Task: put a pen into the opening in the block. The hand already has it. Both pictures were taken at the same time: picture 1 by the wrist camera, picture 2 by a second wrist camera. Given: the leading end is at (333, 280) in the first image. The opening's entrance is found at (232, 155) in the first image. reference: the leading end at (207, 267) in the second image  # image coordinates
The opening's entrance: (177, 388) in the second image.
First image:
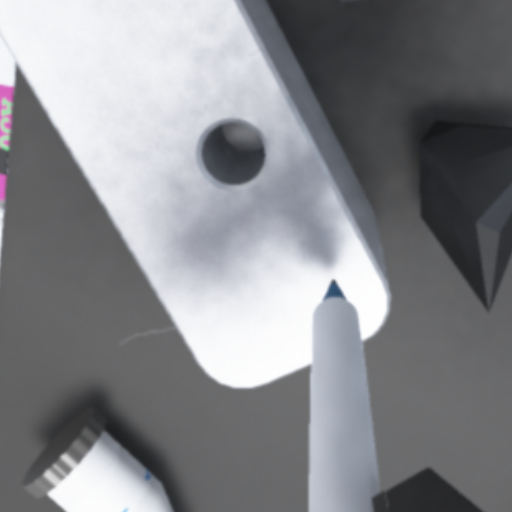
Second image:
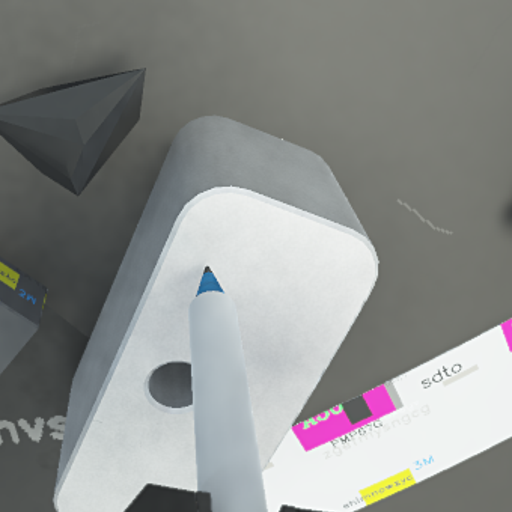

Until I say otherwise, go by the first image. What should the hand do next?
Move the pen 27.2 mm left and 23.6 mm towards the camera. Then slide it straight in.
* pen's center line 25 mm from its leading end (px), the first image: (336, 331)
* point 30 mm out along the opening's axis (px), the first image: (213, 193)
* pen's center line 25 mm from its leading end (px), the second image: (213, 326)
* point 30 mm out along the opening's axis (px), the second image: (179, 469)
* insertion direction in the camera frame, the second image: [0.01, -0.39, 0.92]
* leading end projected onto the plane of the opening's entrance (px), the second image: (206, 260)
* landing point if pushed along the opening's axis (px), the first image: (333, 274)
